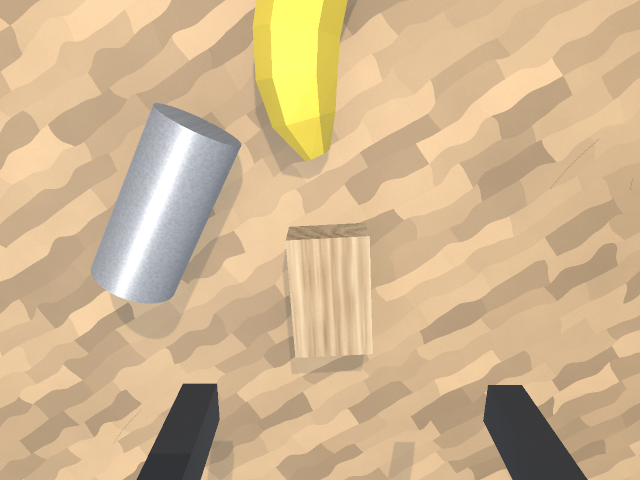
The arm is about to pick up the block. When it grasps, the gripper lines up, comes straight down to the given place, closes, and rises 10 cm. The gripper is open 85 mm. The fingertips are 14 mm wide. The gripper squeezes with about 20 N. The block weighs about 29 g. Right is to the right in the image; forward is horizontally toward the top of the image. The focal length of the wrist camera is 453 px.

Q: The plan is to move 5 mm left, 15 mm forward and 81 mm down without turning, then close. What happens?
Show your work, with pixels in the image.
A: Open fingertips: (241, 266) and (419, 267)
Their height above the table: 10 mm
Way in: clear.
The fingers overlap it by 12 mm from their tips.
Width at the pads: 37 mm
Once gripped, the pads press on it head-on.
Weight: about 29 g
Center of mass: (330, 289), 11 mm horizontally from the middle of where it's gripped
The pads can hold that.
Answer: It's held firmly, and lifts cleanly.

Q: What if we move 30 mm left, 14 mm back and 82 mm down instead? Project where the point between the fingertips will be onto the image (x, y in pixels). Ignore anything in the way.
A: (281, 320)

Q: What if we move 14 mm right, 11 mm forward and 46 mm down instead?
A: (380, 307)

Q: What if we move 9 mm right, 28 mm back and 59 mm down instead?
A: (362, 370)

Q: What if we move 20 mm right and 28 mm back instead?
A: (410, 473)
